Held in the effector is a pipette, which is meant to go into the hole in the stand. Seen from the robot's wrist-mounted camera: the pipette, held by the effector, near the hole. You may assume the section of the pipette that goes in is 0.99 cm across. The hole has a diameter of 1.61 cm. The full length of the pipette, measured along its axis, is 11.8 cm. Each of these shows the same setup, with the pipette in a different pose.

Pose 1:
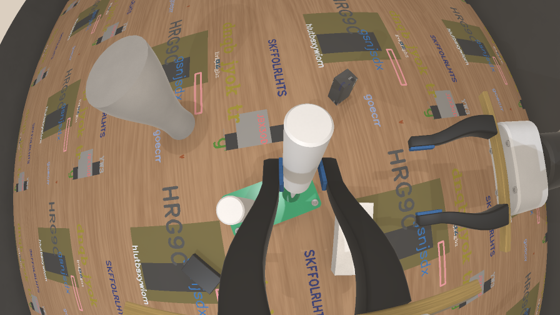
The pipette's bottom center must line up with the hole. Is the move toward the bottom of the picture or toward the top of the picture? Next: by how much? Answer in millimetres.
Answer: 3 mm up
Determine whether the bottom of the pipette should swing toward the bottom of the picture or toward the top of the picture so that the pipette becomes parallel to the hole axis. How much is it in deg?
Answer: 10 deg up

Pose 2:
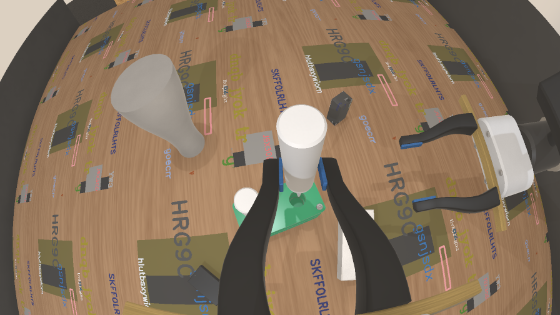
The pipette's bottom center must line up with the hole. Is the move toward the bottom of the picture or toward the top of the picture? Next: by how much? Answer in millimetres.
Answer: 3 mm up
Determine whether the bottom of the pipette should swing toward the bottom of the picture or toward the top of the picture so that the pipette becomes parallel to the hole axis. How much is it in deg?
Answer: 0 deg

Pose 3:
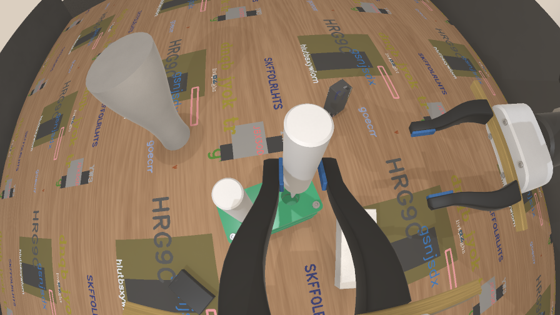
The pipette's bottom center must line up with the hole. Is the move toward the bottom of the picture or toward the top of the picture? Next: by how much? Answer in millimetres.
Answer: 1 mm up
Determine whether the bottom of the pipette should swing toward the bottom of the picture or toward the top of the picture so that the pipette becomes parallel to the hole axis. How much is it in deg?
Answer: 0 deg

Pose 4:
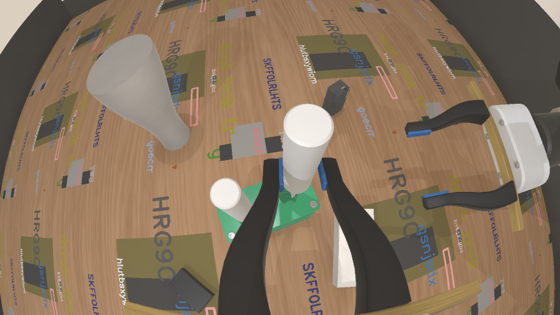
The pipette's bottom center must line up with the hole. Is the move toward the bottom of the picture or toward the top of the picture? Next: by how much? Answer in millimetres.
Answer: 2 mm up
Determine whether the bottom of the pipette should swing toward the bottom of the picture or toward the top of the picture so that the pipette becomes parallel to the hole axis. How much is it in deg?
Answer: 0 deg

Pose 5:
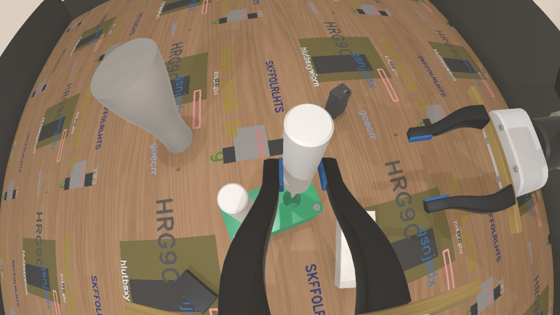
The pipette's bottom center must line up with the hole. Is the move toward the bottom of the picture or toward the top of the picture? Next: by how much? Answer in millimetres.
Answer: 0 mm
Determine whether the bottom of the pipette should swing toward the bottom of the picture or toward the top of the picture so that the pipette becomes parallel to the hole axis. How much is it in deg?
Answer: 0 deg
